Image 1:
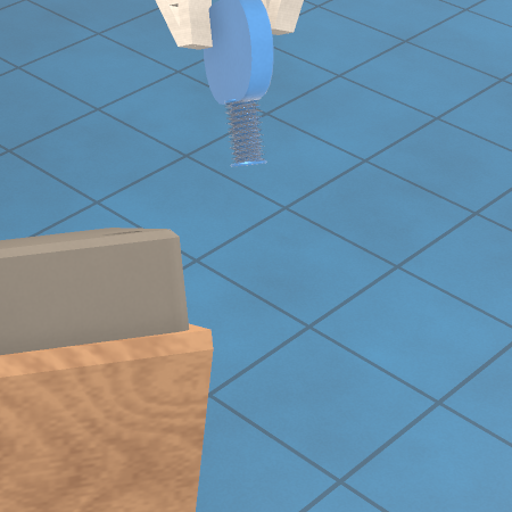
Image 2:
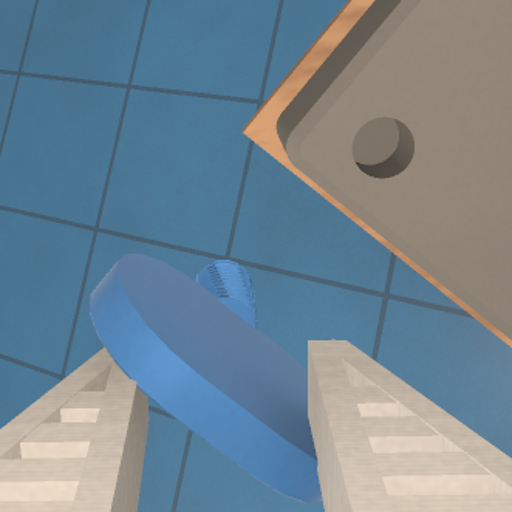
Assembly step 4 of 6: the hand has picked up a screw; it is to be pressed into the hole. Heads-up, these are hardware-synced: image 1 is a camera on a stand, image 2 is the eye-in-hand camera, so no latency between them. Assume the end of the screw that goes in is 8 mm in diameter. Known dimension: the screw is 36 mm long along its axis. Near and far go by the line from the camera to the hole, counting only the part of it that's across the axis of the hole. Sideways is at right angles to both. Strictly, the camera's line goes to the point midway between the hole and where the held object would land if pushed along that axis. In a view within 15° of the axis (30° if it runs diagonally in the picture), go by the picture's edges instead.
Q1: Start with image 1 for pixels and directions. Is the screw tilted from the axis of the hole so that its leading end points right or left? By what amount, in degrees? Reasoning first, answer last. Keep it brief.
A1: Leading end at (248, 165)
30 mm back along its center line: (234, 24)
If it were straight, that would be at (234, 24)
The difference has a component of 0.0 px left
At about 4.76 px/mm, that's 0.0 / 4.76 = 0.0 mm
Its tail end leans asin(0.0 / 30) = 0° that way
=> 0 degrees
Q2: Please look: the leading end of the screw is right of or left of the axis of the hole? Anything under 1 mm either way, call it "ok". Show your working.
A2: Leading end at (248, 165), hole at (122, 233)
Gap along the axis ≈ 11.6 mm
Pushed straight in, it lands at (254, 219)
Its miss has a component of 132.7 px right
Scale that way ≈ 4.68 px/mm
Offset = 132.7 / 4.68 = 28.4 mm
=> right
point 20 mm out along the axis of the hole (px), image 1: (112, 140)
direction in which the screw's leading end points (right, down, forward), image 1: [0.11, 0.99, 0.03]
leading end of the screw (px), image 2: (223, 287)
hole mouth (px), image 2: (383, 148)
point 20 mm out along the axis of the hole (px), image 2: (418, 177)
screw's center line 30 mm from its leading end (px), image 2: (225, 396)
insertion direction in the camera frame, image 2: [0.02, -0.19, 0.98]
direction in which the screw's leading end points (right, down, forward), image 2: [0.02, -0.19, 0.98]
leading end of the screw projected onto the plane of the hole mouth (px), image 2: (222, 259)
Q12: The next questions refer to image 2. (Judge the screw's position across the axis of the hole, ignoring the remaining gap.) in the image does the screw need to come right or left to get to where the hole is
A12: right
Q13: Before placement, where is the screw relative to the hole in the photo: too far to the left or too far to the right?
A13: It's too far to the left.
